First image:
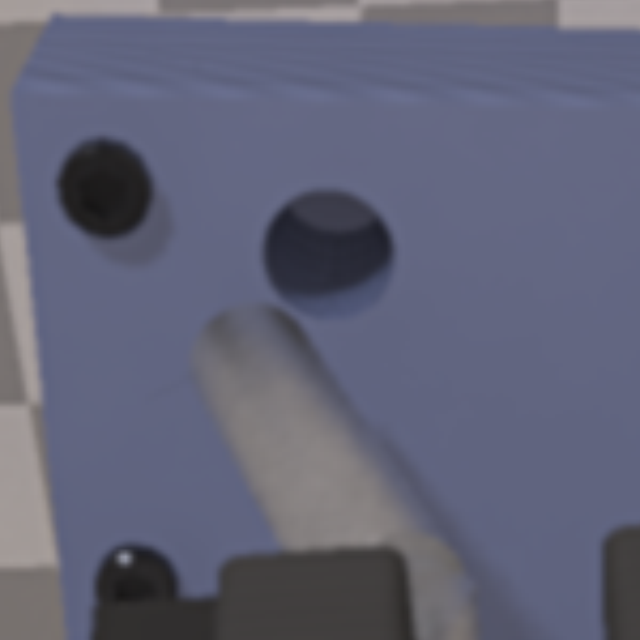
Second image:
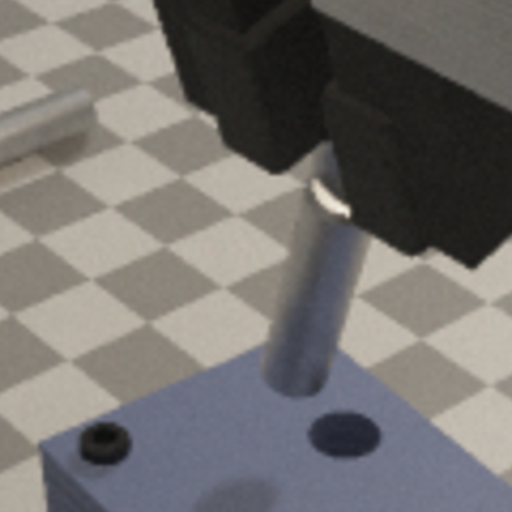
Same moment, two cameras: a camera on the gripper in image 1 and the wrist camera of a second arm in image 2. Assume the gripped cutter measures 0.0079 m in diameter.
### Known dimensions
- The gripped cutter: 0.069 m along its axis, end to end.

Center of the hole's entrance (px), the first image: (328, 256)
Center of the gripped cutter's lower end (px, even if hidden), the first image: (247, 357)
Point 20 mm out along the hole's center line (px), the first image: (317, 378)
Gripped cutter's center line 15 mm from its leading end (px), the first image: (314, 467)
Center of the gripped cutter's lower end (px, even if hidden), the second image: (293, 373)
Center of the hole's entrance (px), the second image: (344, 434)
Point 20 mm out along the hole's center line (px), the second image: (351, 291)
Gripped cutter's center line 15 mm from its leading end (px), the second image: (316, 291)
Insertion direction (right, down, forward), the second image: [-0.03, 0.70, 0.71]
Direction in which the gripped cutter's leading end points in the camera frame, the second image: [-0.19, 0.47, 0.86]
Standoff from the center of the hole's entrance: 7.6 mm
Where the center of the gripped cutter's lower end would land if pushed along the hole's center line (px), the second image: (292, 425)
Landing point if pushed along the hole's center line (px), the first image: (254, 313)
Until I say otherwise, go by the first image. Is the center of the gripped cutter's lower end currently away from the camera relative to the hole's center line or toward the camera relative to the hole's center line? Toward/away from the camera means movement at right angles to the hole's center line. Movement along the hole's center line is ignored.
Away
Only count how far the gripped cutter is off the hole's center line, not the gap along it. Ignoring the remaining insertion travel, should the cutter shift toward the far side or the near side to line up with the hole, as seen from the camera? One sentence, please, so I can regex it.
It should shift toward the near side.
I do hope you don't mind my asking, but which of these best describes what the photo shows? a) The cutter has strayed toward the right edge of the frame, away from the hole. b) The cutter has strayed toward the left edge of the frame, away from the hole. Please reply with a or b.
b
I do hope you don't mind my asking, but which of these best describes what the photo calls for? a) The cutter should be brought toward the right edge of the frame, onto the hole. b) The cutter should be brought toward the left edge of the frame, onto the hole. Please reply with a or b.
a
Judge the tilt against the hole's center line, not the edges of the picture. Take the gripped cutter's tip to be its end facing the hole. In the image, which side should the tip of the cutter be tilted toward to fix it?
Right
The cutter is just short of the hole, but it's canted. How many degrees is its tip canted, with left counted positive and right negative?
+19°
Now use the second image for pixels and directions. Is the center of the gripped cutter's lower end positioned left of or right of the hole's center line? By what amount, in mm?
6.1 mm left
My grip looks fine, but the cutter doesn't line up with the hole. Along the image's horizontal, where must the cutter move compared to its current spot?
To the right of it.
